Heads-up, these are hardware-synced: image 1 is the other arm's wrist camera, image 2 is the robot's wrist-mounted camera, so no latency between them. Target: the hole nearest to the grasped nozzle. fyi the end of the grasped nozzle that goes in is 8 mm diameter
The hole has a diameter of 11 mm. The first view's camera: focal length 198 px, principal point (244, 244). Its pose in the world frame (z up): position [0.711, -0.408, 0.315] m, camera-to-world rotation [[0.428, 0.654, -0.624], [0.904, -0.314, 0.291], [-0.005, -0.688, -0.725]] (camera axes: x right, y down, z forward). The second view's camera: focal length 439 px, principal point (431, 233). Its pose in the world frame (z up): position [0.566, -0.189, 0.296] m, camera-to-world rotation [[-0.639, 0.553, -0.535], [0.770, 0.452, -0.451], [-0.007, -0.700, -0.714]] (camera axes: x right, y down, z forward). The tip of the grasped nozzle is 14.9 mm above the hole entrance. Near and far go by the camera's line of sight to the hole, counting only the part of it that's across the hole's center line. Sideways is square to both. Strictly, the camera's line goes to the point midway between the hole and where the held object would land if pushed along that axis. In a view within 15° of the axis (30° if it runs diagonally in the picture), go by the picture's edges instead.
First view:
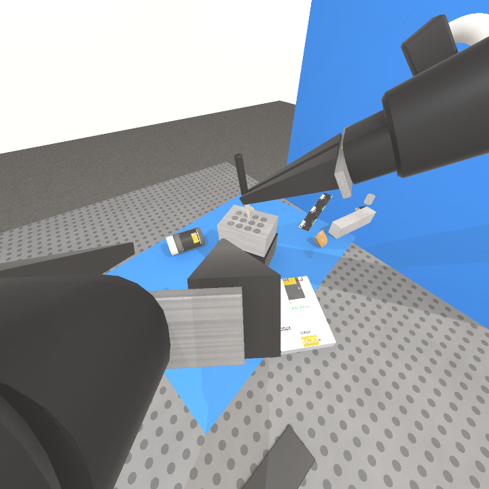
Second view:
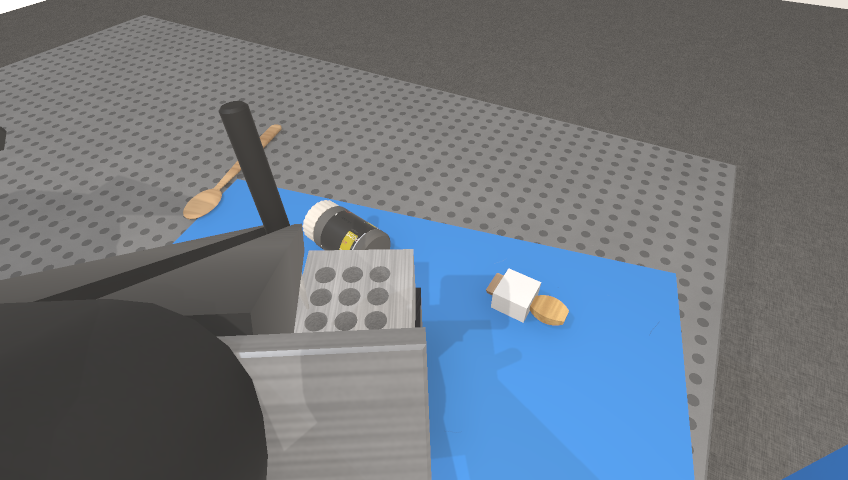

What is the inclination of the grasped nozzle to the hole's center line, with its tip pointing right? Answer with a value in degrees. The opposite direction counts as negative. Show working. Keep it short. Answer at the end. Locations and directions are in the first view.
Tip at (249, 221)
50 mm back along its center line: (244, 191)
If it were straight, that would be at (250, 190)
The difference has a component of 5.8 px left
At about 0.79 px/mm, that's 5.8 / 0.79 = 7.3 mm
Its top leans asin(7.3 / 50) = 8° that way, so its tip points right
Final answer: 8
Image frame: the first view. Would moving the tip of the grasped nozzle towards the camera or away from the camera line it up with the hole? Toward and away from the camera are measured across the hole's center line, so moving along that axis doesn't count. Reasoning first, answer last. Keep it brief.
The first view: tip at (249, 221), hole at (248, 228)
The second view: tip at (307, 308), hole at (316, 321)
Let g be the gap along the axis, d the offset away from the first view's camera, and s the offset to the right in the first view
s ≈ 2.3 mm
In the first view it looks 10.2 mm out along the axis: 0.74 g + 0.67 d = 10.2
In the second view it looks -1.4 mm across the axis (right is positive): 1.0 d - 0.04 s = -1.4
Solving: g = 15.0 mm, d = -1.3 mm
Final answer: away
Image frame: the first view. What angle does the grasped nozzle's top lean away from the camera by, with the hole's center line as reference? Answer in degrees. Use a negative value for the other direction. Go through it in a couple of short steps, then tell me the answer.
If it were straight, the grasped nozzle would be seen about 50° from end-on
It's seen about 50° from end-on
Its top leans 50 - 50 = 0°
Final answer: 0
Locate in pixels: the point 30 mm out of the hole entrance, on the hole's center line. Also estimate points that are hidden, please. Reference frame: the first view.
(248, 212)
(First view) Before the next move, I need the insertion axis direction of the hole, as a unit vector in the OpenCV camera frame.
[0.01, 0.69, 0.73]
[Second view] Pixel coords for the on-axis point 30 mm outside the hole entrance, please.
(302, 283)
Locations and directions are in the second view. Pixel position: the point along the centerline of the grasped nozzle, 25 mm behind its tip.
(292, 267)
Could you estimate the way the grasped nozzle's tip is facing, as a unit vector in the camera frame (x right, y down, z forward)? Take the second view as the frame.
[0.08, 0.78, 0.62]
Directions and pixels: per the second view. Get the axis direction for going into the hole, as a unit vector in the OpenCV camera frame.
[0.01, 0.70, 0.71]
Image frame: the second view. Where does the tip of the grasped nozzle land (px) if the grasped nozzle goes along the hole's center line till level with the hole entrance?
(314, 326)
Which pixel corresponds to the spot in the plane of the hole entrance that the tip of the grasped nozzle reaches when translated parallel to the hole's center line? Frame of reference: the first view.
(249, 229)
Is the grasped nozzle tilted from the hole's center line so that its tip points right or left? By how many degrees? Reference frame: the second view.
0°
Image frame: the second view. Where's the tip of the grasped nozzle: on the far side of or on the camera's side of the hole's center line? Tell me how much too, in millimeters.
2.2 mm to the camera's side
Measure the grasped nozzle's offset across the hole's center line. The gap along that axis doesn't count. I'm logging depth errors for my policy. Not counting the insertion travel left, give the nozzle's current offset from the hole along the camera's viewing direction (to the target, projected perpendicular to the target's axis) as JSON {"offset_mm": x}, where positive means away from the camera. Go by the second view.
{"offset_mm": -2.2}
